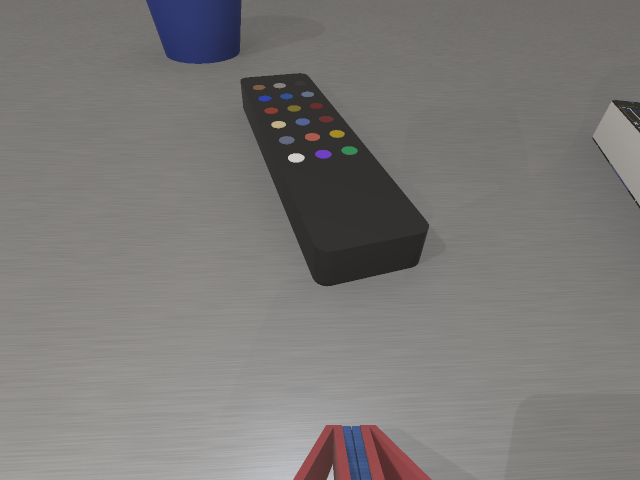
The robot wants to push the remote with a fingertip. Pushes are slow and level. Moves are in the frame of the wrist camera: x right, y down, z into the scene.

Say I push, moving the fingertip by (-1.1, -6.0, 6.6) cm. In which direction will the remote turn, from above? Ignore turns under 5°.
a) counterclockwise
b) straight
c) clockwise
b

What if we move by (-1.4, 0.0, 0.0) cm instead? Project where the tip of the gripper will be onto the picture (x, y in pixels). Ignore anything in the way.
(290, 443)
